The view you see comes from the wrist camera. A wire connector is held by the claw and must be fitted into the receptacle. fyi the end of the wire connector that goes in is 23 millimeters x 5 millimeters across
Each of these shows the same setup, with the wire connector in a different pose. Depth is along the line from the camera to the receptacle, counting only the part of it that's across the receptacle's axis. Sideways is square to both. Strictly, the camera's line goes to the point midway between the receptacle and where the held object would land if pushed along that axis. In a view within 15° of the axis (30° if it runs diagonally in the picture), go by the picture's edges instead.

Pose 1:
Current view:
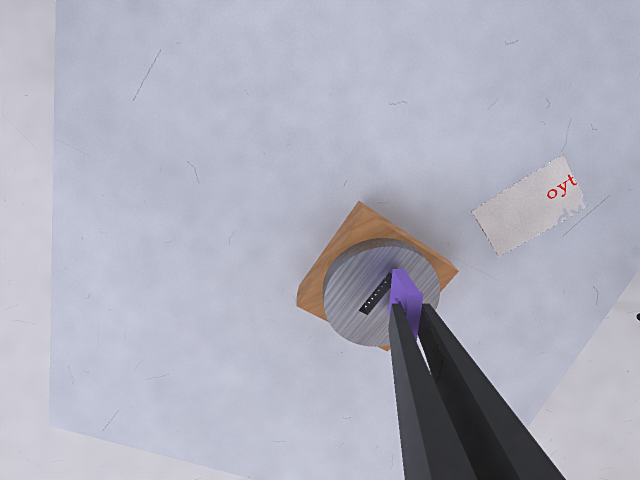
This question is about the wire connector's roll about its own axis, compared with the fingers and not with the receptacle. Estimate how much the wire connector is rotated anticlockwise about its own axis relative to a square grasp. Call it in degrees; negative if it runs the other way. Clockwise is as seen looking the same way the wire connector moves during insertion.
0
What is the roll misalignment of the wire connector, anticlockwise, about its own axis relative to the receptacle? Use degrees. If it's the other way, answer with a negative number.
33
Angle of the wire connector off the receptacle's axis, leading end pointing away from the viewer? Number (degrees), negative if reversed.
0
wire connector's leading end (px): (395, 291)

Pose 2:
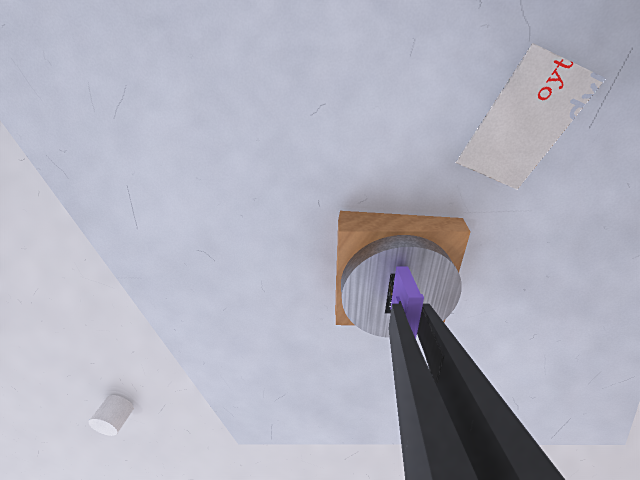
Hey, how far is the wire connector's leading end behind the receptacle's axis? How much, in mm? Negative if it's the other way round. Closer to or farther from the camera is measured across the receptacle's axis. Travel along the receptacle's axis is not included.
-3.4
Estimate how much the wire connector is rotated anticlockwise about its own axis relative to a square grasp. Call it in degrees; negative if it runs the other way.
0
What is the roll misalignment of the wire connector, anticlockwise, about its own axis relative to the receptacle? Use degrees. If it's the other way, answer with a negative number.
0
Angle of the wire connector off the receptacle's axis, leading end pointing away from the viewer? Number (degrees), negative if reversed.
3
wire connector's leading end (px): (398, 288)

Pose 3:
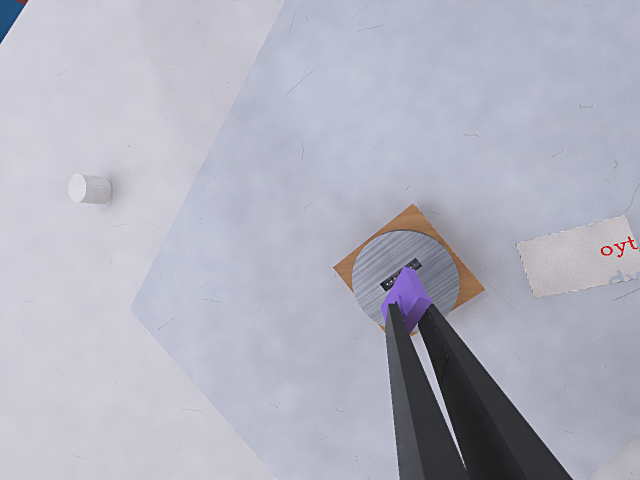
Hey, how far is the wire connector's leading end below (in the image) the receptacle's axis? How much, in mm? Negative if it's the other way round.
0.0
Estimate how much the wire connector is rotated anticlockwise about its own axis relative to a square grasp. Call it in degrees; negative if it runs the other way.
-20
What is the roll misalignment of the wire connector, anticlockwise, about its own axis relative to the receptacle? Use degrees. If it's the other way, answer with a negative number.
26
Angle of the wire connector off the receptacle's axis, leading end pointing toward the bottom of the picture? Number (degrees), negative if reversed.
-20
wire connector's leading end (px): (397, 288)

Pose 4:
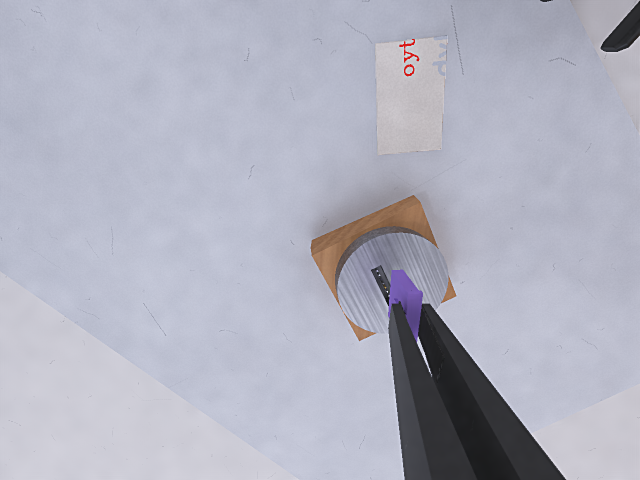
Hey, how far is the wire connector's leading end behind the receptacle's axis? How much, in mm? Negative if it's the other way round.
-0.7
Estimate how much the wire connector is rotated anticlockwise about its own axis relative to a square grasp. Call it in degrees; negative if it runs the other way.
0
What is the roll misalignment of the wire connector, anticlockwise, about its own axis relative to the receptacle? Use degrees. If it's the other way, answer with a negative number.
-26
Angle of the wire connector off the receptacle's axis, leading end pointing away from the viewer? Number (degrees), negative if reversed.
0
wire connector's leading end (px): (395, 293)
